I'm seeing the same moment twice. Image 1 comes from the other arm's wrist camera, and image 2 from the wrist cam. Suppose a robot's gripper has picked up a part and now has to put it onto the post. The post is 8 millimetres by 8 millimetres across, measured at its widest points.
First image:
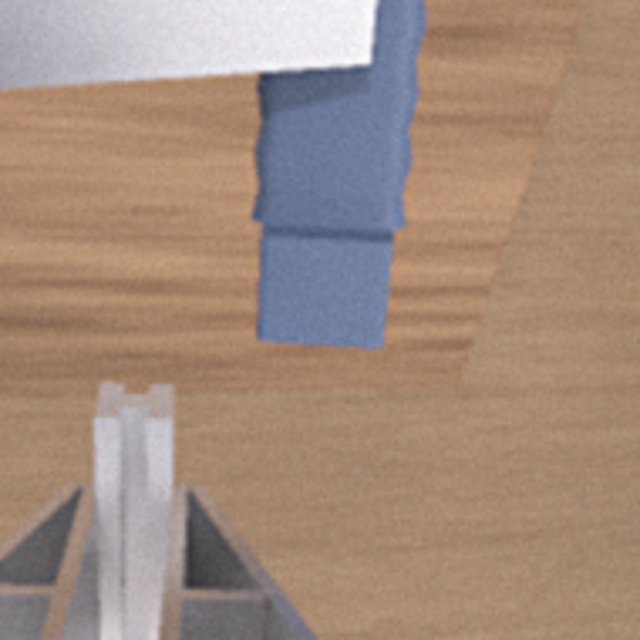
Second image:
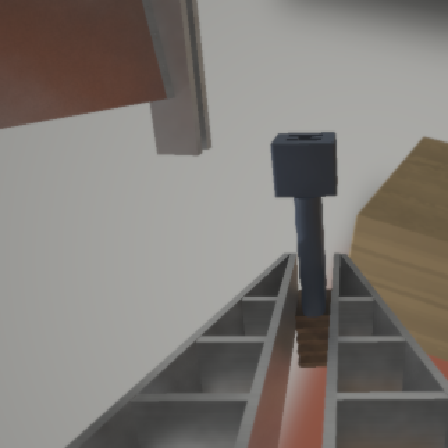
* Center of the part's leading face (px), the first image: [320, 322]
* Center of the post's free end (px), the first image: [135, 400]
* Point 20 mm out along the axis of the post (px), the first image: [133, 217]
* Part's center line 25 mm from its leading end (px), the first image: [335, 109]
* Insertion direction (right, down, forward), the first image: [-0.02, 0.84, 0.53]
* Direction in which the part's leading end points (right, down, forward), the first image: [-0.02, 0.86, 0.50]
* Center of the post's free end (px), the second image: [185, 150]
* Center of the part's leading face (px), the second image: [304, 137]
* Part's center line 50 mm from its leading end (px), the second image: [316, 318]
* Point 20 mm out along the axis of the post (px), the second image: [196, 242]
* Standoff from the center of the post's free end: 0.5 mm
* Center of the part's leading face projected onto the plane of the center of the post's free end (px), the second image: [304, 135]
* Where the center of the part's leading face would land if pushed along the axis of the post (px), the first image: [320, 326]
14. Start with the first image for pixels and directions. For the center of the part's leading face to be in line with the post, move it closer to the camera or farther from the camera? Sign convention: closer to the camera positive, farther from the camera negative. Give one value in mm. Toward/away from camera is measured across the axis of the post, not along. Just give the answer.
21.0
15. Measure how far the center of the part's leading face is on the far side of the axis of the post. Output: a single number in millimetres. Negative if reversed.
21.0
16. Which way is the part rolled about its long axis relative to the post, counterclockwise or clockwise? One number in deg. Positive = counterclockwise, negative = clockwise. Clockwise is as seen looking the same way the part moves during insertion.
-5
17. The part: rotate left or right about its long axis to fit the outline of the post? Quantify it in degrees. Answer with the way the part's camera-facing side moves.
Right, 5°
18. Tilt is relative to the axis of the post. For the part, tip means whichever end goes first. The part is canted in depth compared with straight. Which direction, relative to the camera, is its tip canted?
Toward the camera
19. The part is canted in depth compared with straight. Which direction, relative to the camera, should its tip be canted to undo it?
Away from the camera
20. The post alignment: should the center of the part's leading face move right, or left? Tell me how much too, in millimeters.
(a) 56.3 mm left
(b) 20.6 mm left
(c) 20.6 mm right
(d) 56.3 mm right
b
